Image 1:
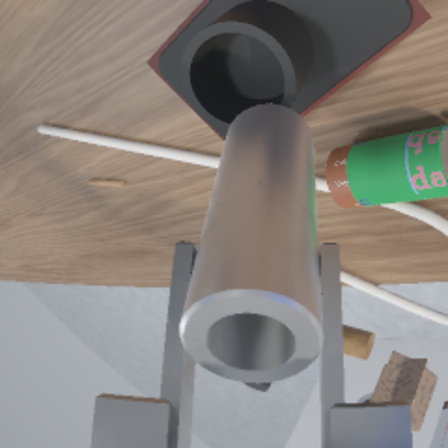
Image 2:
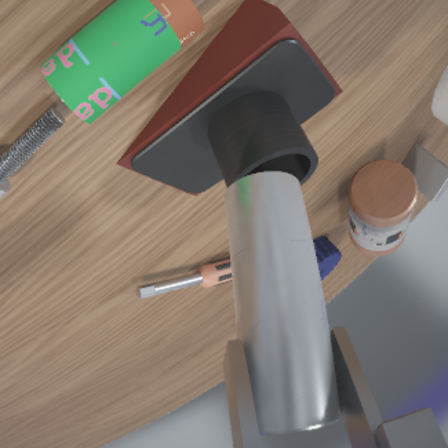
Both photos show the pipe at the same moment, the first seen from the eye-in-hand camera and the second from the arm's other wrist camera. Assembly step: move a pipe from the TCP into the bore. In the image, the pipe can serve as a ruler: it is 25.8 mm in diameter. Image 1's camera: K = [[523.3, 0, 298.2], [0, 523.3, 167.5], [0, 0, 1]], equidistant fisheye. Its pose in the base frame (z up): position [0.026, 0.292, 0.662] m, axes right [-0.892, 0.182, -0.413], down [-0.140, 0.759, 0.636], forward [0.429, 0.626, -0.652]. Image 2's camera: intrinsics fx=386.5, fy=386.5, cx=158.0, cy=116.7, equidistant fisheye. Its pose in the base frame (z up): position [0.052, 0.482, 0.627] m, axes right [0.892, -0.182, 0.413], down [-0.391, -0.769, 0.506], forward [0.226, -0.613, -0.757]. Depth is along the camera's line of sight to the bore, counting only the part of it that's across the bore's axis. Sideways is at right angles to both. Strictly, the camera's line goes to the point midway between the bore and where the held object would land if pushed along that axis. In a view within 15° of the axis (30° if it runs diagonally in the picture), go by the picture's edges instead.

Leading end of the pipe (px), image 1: (269,144)
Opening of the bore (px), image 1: (236,80)
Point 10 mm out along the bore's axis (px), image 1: (225,92)
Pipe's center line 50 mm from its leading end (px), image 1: (258,254)
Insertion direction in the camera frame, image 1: [0.21, -0.50, 0.84]
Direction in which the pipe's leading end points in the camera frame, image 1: [0.00, -0.51, 0.86]
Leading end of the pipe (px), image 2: (262,193)
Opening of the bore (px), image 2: (275,178)
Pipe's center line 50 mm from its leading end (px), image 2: (284,343)
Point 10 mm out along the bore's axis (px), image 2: (284,200)
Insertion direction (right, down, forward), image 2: [-0.21, -0.72, 0.67]
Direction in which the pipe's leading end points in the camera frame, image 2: [0.00, -0.74, 0.68]
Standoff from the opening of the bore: 12.4 mm
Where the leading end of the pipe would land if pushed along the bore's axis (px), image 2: (249,164)
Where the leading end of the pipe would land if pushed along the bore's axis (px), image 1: (279,125)
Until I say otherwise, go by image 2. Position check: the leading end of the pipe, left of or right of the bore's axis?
Left
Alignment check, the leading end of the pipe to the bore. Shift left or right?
Right
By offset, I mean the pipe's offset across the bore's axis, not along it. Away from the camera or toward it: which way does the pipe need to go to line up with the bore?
away
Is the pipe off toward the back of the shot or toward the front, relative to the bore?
Toward the front
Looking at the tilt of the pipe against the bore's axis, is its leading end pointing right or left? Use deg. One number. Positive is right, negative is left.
11.0
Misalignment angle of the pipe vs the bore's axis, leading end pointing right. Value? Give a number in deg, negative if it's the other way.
11.0
